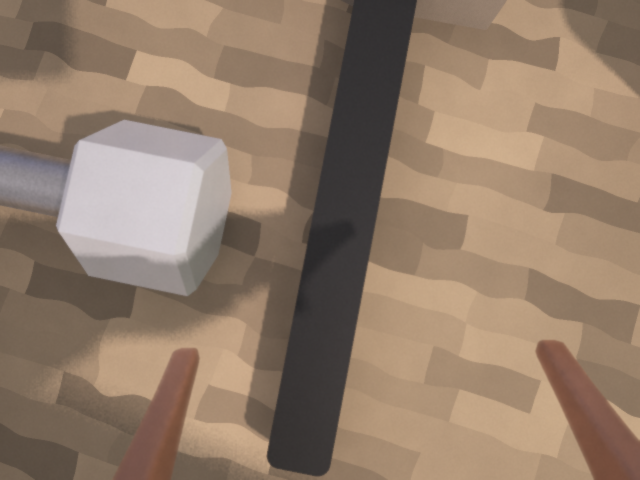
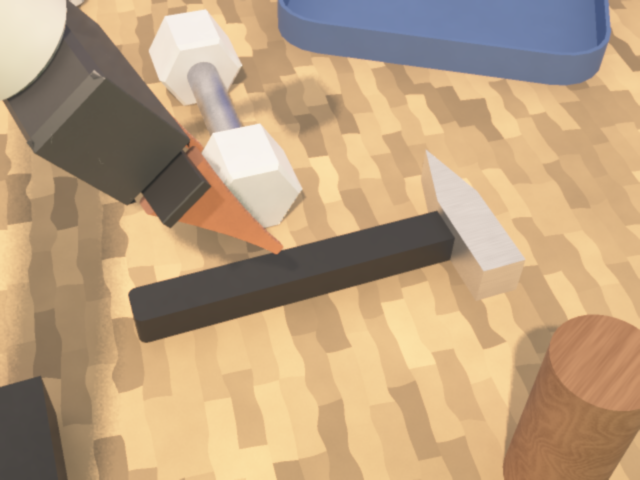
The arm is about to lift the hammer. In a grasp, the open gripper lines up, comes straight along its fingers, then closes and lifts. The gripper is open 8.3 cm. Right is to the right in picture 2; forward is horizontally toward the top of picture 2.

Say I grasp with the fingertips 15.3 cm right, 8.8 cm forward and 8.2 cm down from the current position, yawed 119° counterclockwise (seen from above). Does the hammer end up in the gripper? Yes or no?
No
